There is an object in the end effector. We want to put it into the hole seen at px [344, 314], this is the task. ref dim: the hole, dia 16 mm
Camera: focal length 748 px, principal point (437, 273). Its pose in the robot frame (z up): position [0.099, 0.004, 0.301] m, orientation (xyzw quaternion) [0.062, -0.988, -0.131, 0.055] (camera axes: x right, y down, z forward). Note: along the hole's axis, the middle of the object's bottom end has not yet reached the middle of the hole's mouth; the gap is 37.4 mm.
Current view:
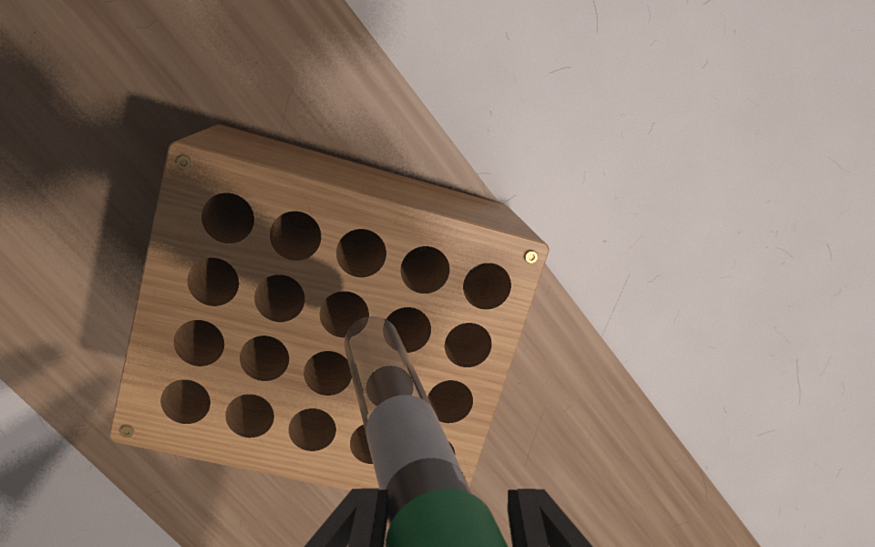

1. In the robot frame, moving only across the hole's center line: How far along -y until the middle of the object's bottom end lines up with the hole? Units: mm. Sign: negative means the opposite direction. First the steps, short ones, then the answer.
Move right ≈ -8.3 mm, along [-1.00, -0.08, 0.00]
Move farther from the camera ≈ 5.1 mm, along [-0.08, 1.00, 0.00]
y: -8.3 × -0.08 + 5.1 × 1.0 = 5.8 mm
Answer: -5.8
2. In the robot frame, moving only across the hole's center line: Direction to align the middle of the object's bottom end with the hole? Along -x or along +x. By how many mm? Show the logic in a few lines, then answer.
Move right ≈ -8.3 mm, along [-1.00, -0.08, 0.00]
Move farther from the camera ≈ 5.1 mm, along [-0.08, 1.00, 0.00]
x: -8.3 × -1.0 + 5.1 × -0.08 = 7.9 mm
Answer: 7.9 mm +x
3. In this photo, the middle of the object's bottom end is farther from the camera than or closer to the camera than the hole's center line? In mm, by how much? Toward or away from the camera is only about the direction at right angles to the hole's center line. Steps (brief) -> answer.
Tip at (371, 341), hole at (344, 314)
Gap along the axis ≈ 37.4 mm
Pushed straight in, it lands at (370, 300)
Its miss has a component of 14.8 px closer to the camera
Scale that way ≈ 2.93 px/mm
Offset = 14.8 / 2.93 = 5.1 mm
Answer: 5.1 mm closer
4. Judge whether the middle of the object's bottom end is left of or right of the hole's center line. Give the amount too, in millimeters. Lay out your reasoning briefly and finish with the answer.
Tip at (371, 341), hole at (344, 314)
Gap along the axis ≈ 37.4 mm
Pushed straight in, it lands at (370, 300)
Its miss has a component of 25.6 px right
Scale that way ≈ 3.09 px/mm
Offset = 25.6 / 3.09 = 8.3 mm
Answer: 8.3 mm right
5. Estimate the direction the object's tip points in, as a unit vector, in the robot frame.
[0.11, 0.01, -0.99]
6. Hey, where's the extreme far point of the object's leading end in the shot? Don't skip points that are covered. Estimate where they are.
(370, 364)
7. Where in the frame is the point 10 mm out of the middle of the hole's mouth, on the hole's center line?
(343, 324)
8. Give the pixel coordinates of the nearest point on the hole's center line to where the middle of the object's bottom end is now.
(340, 357)
